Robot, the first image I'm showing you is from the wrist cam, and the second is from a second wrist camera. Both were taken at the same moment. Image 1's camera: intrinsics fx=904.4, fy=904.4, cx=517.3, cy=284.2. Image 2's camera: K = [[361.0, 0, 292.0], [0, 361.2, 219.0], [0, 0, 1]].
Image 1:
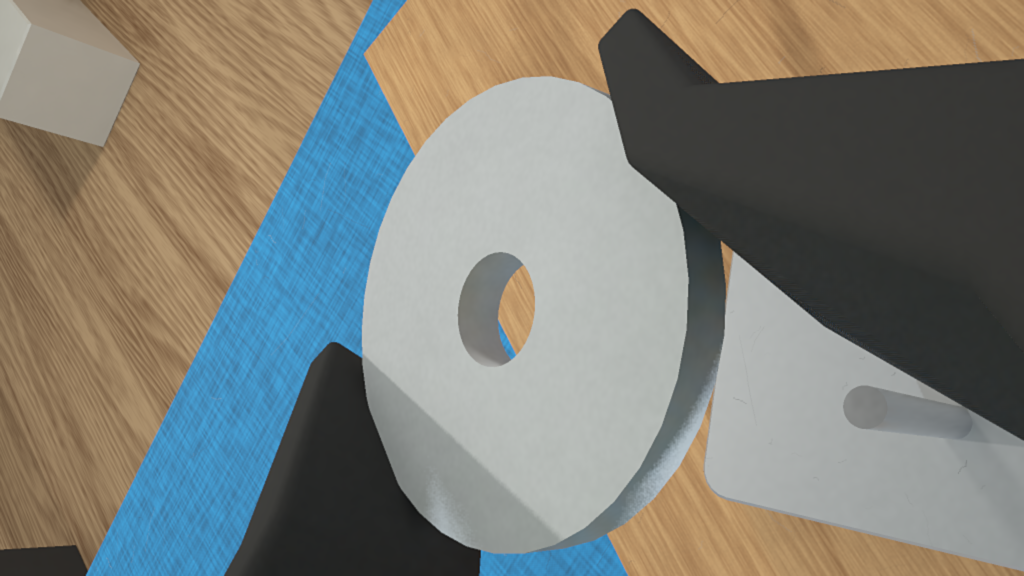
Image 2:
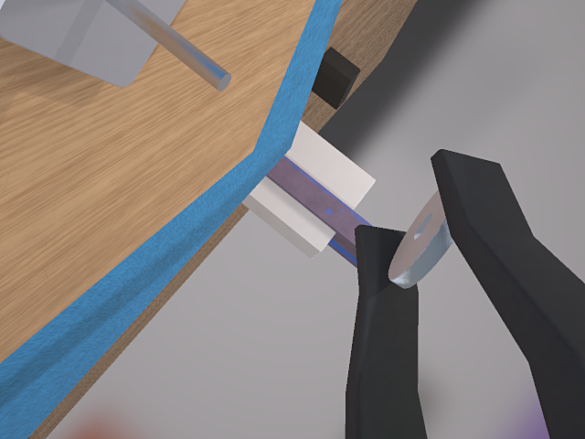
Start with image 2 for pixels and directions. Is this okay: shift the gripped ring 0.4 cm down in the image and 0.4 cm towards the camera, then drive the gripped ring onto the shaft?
Not yet. Swing the gripped ring's rear end 7.4° down in the image and 2.9° away from the camera, pivoting on its leading end. Then make that move, and guide it straight on.
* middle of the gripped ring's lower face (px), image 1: (535, 314)
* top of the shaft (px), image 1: (864, 407)
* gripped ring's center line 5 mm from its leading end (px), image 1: (497, 309)
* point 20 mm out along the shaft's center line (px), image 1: (820, 399)
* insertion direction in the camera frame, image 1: [0.63, 0.16, 0.76]
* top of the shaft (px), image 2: (224, 82)
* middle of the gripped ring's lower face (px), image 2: (422, 226)
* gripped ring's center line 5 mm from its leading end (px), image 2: (435, 233)
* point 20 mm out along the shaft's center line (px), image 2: (268, 117)
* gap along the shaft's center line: 8.6 cm
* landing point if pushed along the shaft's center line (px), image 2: (234, 76)
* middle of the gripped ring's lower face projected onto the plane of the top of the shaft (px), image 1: (844, 382)
